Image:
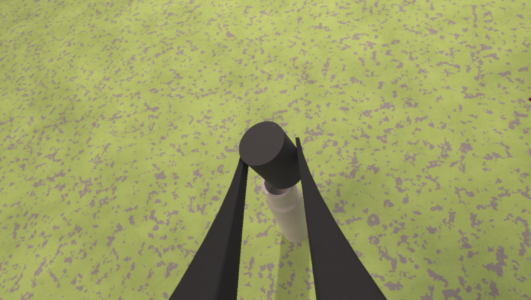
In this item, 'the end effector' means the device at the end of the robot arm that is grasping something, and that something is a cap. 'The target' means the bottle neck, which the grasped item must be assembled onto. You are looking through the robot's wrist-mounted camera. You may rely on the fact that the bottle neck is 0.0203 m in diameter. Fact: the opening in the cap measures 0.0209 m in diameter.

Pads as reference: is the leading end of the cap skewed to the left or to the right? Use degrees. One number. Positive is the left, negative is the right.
-14.3
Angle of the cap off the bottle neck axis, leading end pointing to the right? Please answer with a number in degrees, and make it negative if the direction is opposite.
13.9
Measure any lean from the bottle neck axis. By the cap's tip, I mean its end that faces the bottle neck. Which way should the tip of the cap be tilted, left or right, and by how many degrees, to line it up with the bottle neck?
Left, 13.9 degrees
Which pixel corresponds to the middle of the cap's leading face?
(285, 168)
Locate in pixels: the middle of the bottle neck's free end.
(277, 182)
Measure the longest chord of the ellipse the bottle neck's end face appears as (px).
33
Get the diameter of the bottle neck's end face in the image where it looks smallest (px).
29
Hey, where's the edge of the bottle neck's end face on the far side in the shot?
(273, 168)
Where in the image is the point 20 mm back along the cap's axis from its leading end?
(270, 152)
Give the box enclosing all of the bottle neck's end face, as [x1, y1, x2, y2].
[262, 167, 294, 197]
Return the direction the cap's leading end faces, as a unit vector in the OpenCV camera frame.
[0.42, 0.46, 0.78]
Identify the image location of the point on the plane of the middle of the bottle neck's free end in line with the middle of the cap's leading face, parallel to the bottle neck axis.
(288, 179)
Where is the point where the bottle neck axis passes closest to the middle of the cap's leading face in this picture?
(273, 171)
